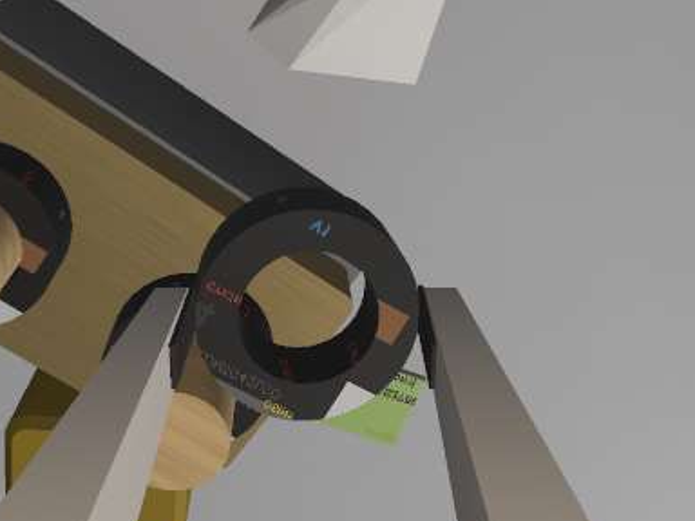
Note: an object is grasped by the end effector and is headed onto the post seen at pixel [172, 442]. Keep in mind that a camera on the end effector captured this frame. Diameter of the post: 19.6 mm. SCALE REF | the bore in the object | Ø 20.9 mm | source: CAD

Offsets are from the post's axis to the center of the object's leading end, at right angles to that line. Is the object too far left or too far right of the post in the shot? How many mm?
Right, 18.0 mm

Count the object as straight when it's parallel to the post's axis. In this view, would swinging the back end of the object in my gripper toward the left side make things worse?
No

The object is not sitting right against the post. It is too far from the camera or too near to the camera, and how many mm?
Too near to the camera, by 32.4 mm.

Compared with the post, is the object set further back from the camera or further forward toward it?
Further forward

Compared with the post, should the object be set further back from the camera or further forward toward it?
Further back

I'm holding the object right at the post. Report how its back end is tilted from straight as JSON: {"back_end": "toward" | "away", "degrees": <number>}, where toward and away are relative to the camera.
{"back_end": "toward", "degrees": 4.6}
